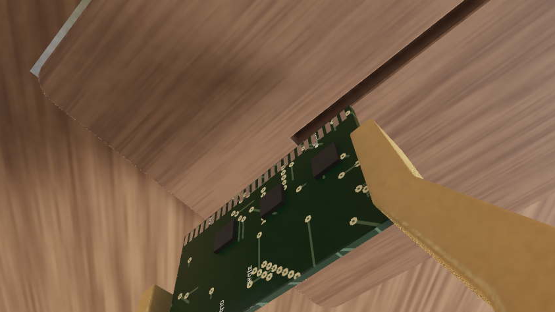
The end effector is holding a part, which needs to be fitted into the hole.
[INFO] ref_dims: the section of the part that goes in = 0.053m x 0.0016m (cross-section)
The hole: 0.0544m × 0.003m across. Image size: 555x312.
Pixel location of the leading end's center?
(260, 179)
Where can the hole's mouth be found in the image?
(387, 69)
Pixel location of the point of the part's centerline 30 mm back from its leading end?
(261, 280)
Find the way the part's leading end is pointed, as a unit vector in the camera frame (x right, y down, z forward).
[-0.02, -0.59, 0.81]
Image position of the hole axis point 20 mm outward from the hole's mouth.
(406, 111)
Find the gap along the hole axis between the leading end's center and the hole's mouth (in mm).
9.3 mm
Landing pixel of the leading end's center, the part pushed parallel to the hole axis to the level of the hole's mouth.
(263, 157)
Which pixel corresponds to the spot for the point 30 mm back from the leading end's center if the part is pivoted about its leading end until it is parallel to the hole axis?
(247, 278)
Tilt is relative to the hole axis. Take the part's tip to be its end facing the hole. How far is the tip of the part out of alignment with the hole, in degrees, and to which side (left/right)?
4.3 degrees, left
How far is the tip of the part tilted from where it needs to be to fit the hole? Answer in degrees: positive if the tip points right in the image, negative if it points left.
-4.3°
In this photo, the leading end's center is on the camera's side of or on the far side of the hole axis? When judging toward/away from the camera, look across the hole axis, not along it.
Far side
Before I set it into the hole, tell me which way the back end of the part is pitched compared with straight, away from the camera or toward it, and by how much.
Away from the camera by 1.8°
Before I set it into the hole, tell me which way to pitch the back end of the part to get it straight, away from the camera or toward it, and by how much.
Toward the camera by 1.8°
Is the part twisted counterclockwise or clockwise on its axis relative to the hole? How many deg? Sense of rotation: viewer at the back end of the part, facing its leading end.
0.0 degrees
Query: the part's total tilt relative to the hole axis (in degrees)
4.7 degrees
